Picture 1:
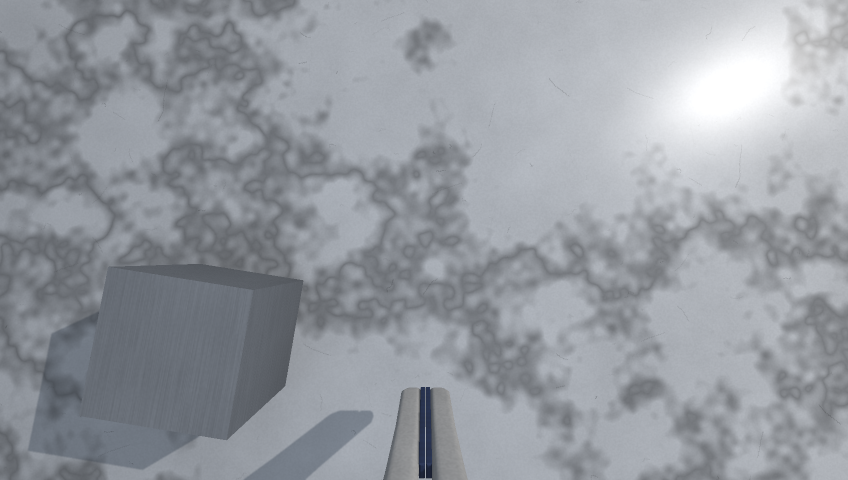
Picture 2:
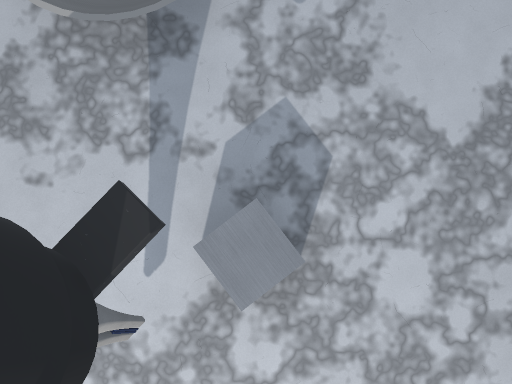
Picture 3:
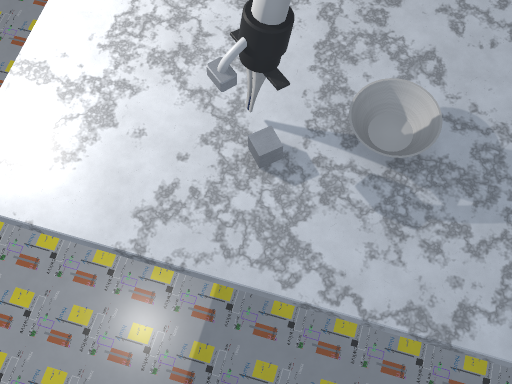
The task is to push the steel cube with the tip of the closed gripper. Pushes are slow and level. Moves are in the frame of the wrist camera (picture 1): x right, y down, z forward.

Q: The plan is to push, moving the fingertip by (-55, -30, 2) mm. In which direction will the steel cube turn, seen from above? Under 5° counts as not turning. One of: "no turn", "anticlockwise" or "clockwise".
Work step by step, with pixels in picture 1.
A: The push goes from (425, 392) to (259, 298).
In picture 1, it goes mostly left.
The center of mass is at (211, 336). Projected to the push's height, it's at (205, 338).
The push's line passes above the center of mass.
Pushing left, above the center of mass, turns it counterclockwise.
Answer: anticlockwise

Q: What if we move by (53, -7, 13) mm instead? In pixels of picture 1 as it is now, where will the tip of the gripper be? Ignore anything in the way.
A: (572, 358)

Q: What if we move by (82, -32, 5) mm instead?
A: (669, 293)

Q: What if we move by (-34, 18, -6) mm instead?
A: (315, 458)

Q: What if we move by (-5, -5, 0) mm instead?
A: (409, 378)
